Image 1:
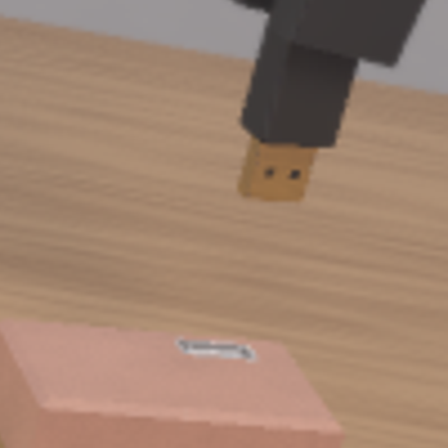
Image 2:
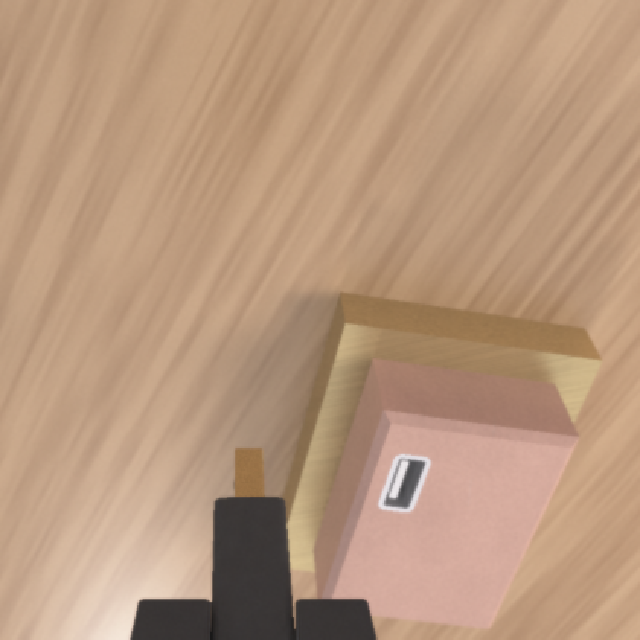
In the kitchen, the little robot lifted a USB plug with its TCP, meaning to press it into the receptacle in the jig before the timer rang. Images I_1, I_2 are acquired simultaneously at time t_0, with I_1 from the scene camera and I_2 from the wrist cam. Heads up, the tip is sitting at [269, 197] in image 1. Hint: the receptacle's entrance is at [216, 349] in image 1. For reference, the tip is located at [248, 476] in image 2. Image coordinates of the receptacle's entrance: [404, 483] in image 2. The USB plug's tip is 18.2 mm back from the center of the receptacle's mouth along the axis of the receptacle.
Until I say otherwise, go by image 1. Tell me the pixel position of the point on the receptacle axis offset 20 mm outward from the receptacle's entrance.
[240, 247]

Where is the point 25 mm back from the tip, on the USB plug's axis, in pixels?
[304, 71]

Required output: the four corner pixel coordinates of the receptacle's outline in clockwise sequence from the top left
[178, 341], [246, 346], [253, 358], [186, 352]

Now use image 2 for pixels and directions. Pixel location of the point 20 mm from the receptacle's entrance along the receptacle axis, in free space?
[422, 573]

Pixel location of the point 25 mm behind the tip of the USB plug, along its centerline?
[251, 608]

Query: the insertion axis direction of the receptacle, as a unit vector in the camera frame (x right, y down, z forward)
[-0.01, -0.47, 0.88]

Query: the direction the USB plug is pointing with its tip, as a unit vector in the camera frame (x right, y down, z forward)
[-0.01, -0.44, 0.90]

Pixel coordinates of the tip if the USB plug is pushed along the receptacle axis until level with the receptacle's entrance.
[247, 399]

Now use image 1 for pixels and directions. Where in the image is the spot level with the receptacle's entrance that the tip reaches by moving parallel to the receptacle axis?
[247, 286]

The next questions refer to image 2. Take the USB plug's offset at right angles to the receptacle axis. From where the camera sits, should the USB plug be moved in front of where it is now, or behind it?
behind

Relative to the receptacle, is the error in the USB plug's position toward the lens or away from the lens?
Toward the lens

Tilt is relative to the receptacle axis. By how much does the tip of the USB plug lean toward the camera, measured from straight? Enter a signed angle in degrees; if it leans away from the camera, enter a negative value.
-2°

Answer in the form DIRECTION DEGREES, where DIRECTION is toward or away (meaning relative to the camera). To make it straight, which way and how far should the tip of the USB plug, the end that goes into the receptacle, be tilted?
toward 2

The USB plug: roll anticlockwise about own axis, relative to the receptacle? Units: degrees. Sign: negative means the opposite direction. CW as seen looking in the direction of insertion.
10

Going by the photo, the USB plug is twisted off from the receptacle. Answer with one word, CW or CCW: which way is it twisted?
CCW
